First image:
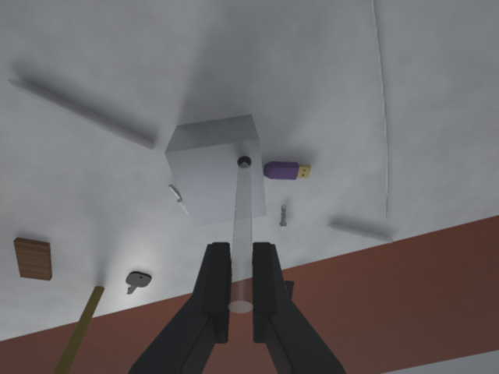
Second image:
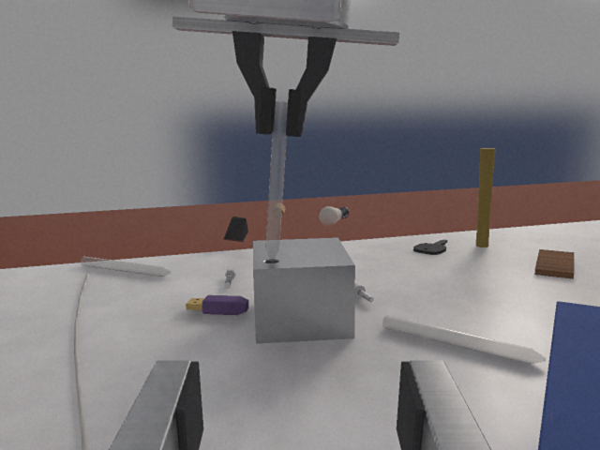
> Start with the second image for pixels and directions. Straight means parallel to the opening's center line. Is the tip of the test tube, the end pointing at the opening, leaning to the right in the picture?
No
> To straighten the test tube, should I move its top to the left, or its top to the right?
Top to the left
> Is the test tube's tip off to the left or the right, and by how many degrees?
The left, 5°
